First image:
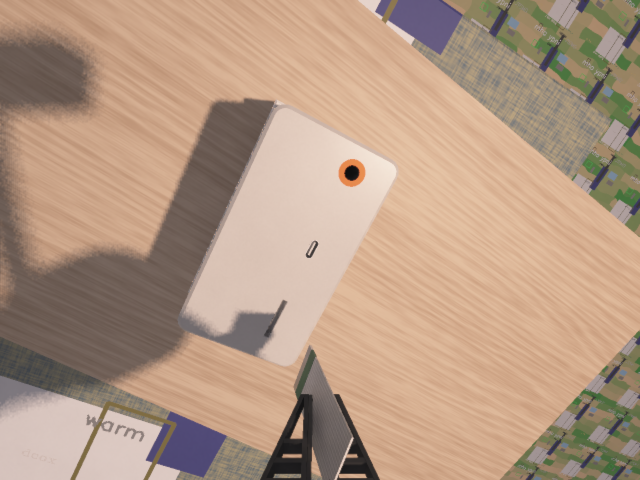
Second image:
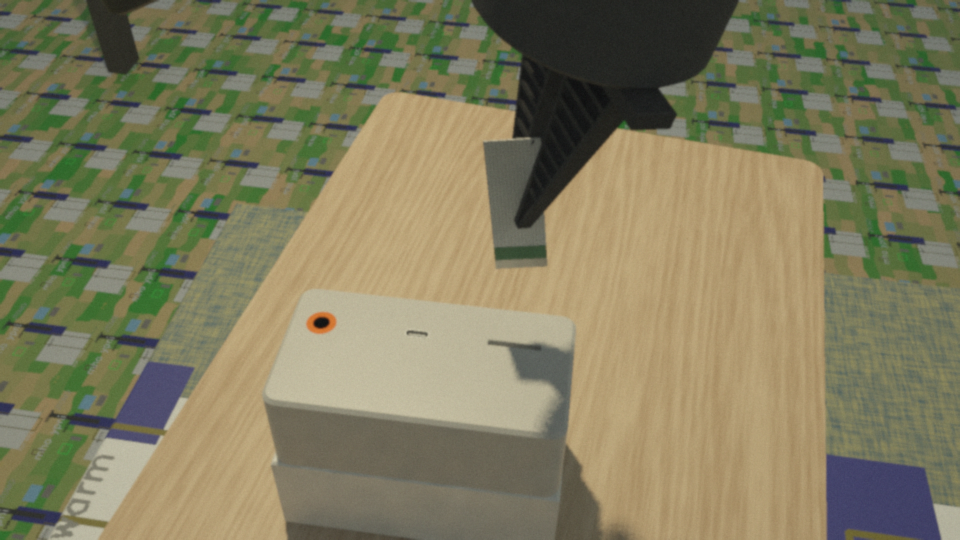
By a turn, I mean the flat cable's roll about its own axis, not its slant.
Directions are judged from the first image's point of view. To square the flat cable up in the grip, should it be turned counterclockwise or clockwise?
Counterclockwise

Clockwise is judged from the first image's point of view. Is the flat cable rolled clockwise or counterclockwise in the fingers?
Clockwise

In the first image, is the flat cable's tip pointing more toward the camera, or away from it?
Away

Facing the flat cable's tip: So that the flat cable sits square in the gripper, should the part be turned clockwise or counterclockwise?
Clockwise

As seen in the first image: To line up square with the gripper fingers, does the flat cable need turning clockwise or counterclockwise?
Counterclockwise
